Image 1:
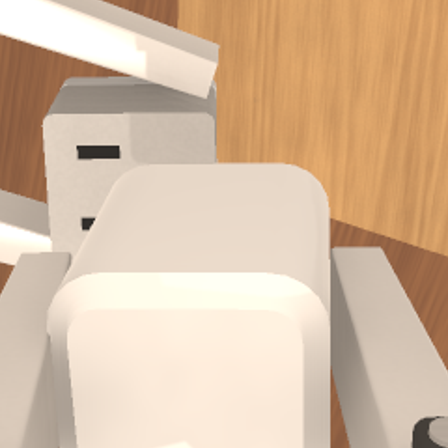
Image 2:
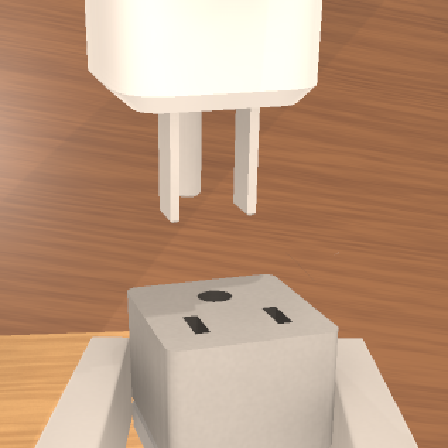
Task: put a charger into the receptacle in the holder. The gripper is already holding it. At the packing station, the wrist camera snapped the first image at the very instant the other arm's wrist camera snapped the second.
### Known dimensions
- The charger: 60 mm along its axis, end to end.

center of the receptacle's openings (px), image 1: (131, 188)
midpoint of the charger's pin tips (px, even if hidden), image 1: (230, 217)
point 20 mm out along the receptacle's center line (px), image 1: (120, 232)
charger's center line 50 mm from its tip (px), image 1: (197, 370)
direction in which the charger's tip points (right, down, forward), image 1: [0.11, -0.39, 0.91]
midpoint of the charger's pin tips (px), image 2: (197, 204)
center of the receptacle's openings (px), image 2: (226, 308)
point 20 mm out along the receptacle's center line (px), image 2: (226, 178)
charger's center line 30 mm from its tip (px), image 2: (198, 11)
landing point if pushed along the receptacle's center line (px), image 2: (198, 276)
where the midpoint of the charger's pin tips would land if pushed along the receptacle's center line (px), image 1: (230, 190)
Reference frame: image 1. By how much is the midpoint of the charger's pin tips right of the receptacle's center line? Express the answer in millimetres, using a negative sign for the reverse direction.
16.5
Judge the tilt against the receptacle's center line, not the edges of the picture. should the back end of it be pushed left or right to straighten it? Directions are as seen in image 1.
right
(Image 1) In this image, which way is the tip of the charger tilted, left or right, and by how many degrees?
Right, 5 degrees
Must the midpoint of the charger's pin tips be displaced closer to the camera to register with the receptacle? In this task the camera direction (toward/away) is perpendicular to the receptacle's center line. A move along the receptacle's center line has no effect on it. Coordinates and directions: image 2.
yes
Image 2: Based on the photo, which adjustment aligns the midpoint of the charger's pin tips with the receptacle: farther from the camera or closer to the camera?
closer
